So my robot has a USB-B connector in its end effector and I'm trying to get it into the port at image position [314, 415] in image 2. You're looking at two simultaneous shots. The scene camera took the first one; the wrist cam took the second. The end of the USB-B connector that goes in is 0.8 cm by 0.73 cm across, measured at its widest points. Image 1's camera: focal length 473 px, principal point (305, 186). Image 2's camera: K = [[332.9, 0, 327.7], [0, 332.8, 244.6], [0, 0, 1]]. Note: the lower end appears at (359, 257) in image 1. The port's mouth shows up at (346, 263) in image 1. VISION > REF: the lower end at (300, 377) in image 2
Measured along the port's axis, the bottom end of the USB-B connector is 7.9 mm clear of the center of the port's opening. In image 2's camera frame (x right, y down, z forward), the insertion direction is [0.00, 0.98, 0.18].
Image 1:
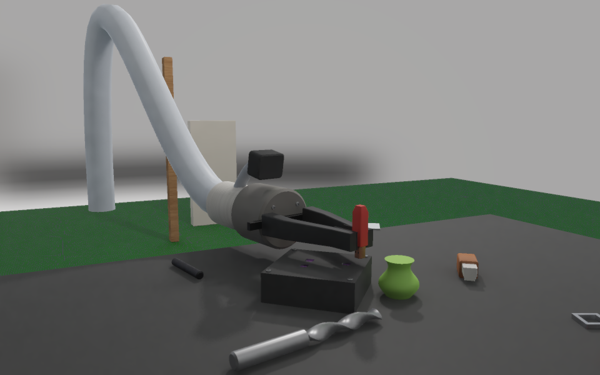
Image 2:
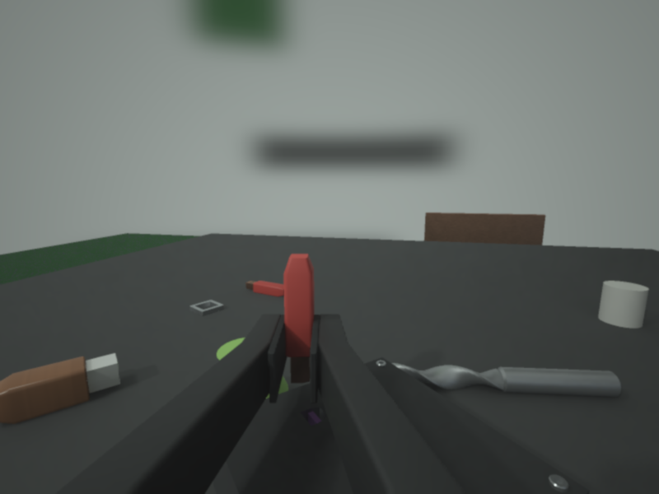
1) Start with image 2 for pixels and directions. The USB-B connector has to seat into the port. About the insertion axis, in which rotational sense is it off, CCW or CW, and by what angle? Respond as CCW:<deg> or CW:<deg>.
CW:32

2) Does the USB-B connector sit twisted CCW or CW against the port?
It sits twisted 32° CW.

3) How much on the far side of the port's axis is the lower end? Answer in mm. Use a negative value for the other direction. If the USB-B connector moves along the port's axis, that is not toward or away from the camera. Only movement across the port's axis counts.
12.0

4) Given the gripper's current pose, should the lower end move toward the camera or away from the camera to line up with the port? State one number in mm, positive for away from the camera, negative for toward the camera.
-12.0

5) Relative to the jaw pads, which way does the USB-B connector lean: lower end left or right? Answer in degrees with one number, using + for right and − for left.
0

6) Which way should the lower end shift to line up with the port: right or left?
Right

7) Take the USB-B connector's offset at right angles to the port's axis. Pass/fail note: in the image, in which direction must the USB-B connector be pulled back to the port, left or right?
Right

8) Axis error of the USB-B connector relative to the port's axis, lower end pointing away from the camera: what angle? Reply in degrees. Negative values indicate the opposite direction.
0

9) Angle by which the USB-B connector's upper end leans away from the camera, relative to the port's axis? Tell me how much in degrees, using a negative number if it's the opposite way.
0
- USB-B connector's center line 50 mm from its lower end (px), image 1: (360, 205)
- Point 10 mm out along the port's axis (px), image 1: (346, 253)
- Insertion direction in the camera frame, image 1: [0.00, 0.99, 0.15]
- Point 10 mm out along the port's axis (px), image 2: (314, 390)
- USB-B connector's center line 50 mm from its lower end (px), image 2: (299, 256)
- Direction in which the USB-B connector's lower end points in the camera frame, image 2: [0.00, 0.98, 0.18]
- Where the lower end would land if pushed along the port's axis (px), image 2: (301, 395)
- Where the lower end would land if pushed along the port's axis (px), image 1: (359, 265)
